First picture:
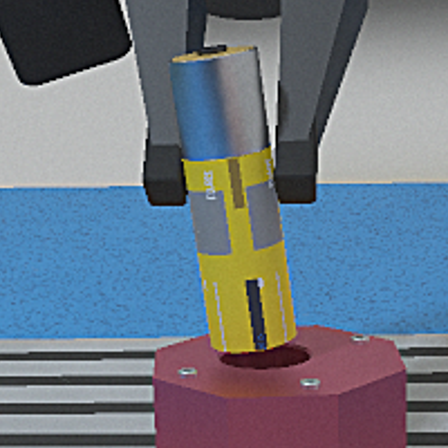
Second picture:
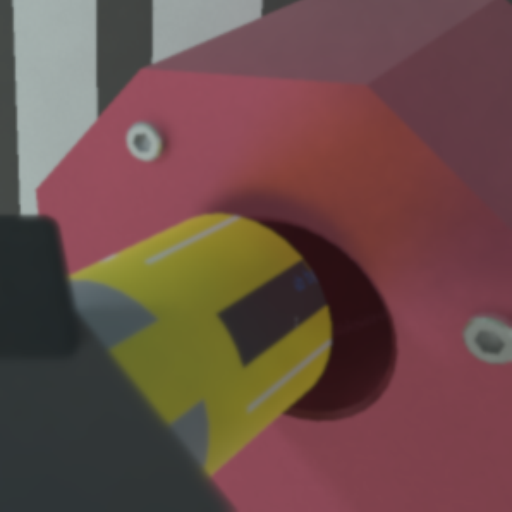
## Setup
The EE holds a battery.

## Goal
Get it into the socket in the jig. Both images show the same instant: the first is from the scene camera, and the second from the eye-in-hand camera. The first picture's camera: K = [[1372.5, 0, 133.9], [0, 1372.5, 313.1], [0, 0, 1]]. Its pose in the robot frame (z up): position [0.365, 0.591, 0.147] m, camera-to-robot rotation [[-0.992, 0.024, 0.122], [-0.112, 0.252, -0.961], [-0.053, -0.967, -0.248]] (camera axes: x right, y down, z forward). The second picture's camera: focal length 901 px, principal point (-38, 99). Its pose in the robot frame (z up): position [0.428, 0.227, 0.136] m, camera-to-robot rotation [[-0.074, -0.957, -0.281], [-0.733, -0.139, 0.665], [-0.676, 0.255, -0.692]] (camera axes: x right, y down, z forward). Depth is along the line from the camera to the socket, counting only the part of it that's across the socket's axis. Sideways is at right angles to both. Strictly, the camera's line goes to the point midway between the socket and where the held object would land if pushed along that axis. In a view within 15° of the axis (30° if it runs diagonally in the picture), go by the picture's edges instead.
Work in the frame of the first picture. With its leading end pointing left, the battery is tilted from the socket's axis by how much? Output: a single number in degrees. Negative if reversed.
-6
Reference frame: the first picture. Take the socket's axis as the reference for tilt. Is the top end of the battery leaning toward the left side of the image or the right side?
Left side
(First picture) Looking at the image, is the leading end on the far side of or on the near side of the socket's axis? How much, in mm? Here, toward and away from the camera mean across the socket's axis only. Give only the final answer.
Near side, 3 mm
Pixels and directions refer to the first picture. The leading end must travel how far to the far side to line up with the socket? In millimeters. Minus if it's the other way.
3
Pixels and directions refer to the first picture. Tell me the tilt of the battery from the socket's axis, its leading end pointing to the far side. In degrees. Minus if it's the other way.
1
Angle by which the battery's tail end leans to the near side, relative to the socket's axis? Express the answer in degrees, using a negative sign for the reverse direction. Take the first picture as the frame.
1
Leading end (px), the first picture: (253, 340)
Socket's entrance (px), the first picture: (265, 355)
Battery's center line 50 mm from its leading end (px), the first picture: (224, 138)
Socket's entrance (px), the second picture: (282, 319)
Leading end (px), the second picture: (234, 309)
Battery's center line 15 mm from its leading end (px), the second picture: (158, 358)
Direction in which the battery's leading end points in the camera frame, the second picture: [0.70, -0.15, 0.70]
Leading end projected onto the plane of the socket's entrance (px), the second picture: (255, 290)
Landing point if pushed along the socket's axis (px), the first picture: (254, 359)
